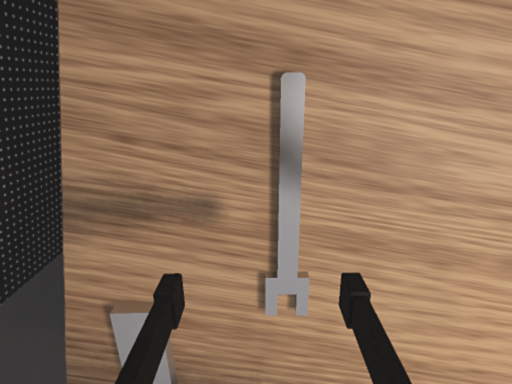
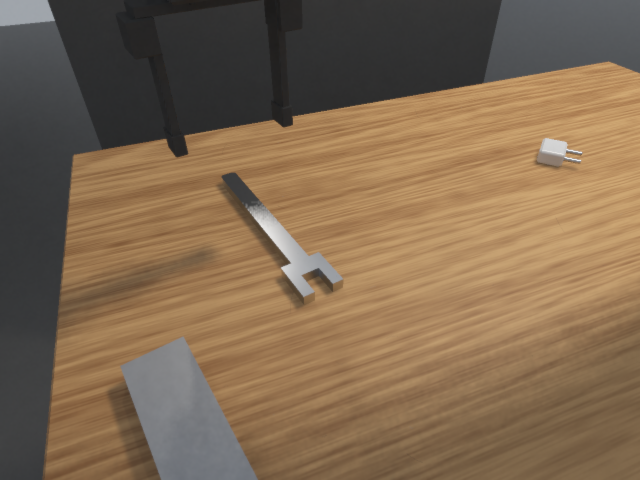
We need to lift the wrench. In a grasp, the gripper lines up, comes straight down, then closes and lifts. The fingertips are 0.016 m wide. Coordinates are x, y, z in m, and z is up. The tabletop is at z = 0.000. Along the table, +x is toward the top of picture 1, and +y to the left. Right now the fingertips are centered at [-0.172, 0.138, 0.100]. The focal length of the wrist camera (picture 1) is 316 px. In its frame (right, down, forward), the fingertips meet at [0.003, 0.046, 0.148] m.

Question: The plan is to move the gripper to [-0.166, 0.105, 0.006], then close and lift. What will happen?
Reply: It's held firmly, and lifts cleanly.
